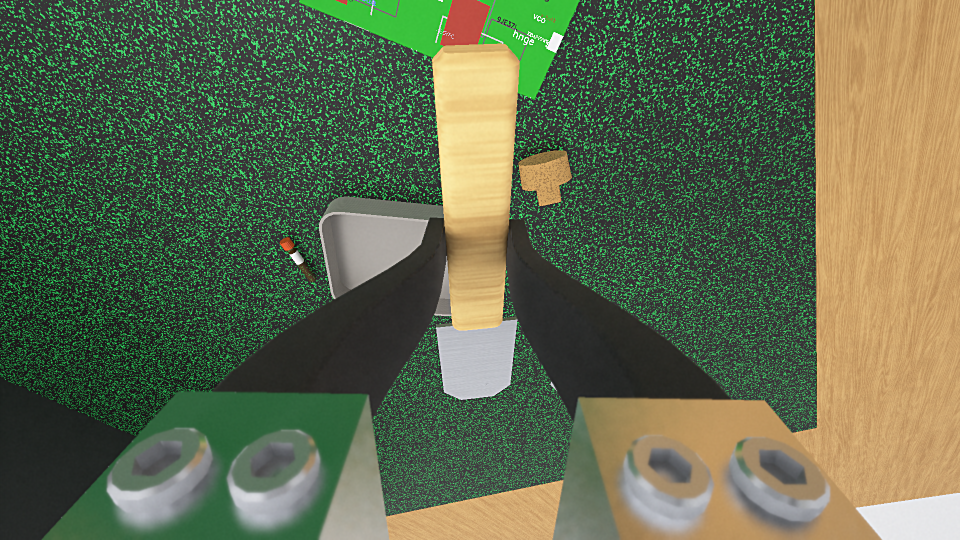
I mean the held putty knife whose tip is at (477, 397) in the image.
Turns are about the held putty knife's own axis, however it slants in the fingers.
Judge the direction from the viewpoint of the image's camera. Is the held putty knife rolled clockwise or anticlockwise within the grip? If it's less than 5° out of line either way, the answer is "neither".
anticlockwise
